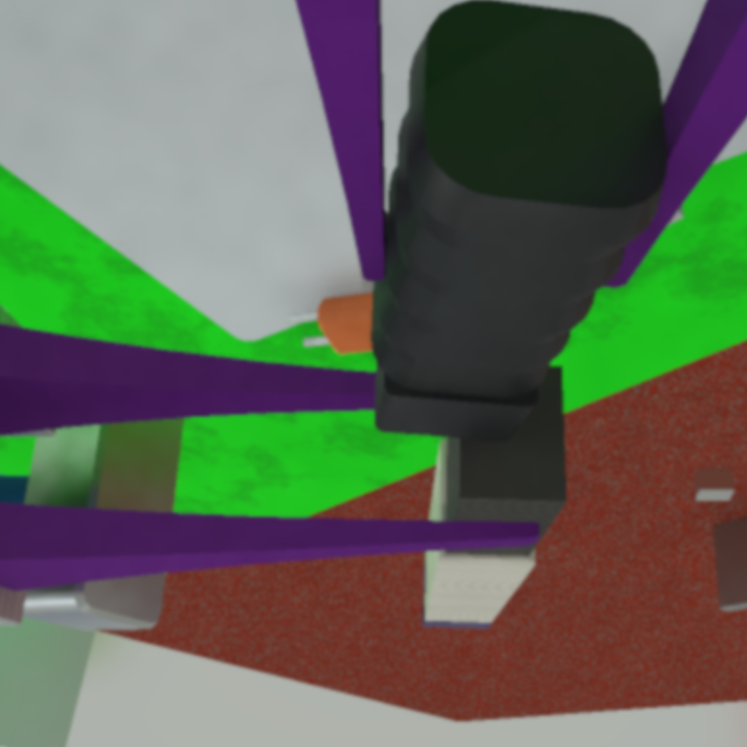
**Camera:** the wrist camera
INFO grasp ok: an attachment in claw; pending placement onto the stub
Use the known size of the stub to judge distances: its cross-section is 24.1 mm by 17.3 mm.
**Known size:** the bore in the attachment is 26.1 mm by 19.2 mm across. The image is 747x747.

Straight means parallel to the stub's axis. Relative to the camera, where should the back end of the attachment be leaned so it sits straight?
Toward the camera
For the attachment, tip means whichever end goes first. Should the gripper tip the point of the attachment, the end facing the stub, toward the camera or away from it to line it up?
Away from it
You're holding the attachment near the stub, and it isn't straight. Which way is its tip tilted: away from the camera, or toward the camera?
toward
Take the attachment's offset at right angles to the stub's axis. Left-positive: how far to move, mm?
-14 mm
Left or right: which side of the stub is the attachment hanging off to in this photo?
left
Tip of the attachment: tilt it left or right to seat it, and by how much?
Right by 7°
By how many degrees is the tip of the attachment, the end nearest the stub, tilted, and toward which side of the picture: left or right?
7° to the left
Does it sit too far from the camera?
Yes.
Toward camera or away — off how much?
8 mm away from the camera.
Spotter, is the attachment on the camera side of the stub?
No
